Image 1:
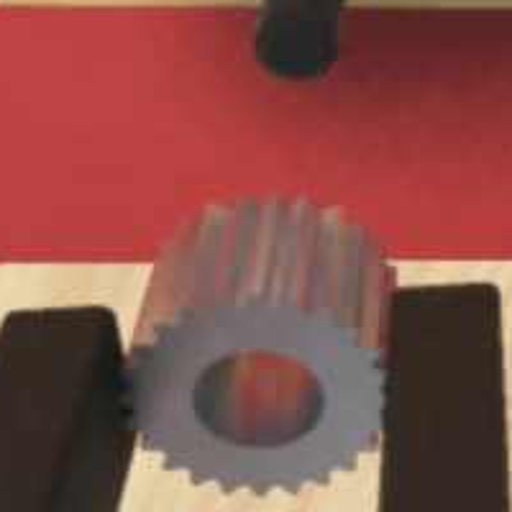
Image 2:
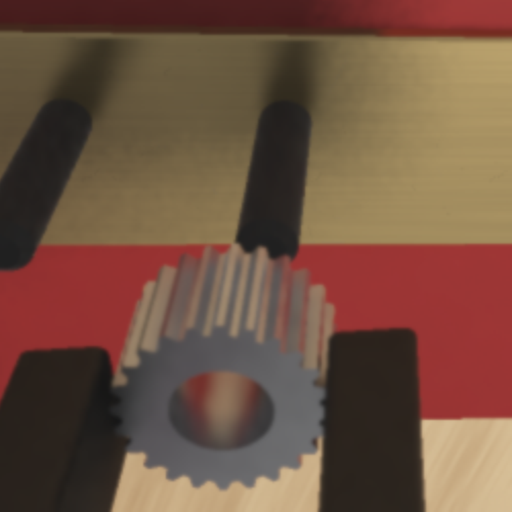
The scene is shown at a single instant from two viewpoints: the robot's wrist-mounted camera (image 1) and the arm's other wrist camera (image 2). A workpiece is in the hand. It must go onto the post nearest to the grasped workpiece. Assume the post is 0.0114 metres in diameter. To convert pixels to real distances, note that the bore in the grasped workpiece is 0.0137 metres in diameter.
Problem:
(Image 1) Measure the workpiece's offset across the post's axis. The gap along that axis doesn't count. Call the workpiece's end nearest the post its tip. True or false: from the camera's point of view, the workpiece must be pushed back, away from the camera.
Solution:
False

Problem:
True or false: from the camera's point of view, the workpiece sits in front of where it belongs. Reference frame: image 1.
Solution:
False

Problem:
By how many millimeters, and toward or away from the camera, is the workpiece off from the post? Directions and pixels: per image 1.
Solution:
11.5 mm away from the camera.

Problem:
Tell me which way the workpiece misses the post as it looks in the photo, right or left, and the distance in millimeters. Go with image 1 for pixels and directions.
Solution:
Right, 3.0 millimeters

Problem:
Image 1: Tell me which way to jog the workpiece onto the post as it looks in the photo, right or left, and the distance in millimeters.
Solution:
Left, 3.0 millimeters
